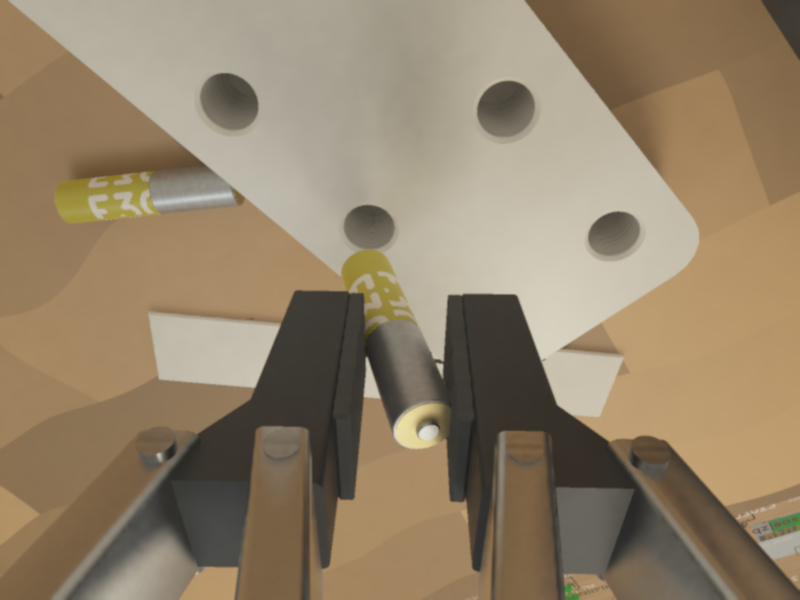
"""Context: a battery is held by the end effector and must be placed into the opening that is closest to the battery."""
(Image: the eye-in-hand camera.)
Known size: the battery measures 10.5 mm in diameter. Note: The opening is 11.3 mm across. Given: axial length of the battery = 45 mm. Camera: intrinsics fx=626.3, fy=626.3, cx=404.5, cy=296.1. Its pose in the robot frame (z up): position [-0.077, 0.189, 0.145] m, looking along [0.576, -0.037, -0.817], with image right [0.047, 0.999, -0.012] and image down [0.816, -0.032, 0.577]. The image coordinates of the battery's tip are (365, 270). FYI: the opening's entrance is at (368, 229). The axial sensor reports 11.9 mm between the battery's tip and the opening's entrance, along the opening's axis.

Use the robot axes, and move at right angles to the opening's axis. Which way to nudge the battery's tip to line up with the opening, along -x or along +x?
-x

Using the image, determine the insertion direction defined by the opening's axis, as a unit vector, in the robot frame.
[0.00, 0.00, -1.00]

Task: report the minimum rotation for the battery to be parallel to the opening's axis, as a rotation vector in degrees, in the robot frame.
[16, -1, 0]

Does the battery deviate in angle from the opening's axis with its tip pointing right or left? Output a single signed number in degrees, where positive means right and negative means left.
-15.5

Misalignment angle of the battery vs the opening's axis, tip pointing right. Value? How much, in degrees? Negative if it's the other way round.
-15.5

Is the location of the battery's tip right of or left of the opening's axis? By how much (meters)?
0.0003 m right

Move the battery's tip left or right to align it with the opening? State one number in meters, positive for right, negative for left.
-0.0003

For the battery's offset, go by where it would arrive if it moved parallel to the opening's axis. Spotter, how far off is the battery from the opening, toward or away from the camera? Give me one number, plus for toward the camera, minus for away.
-2.9 mm

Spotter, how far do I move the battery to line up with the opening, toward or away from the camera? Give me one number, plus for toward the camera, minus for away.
+2.9 mm
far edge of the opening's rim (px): (366, 251)
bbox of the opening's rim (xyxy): [343, 206, 394, 251]
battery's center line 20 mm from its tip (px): (388, 329)
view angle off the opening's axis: 29.4°
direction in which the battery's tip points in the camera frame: [-0.26, -0.57, 0.78]
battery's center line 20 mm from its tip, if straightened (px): (358, 331)
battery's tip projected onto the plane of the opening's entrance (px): (369, 241)
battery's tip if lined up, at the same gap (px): (365, 258)
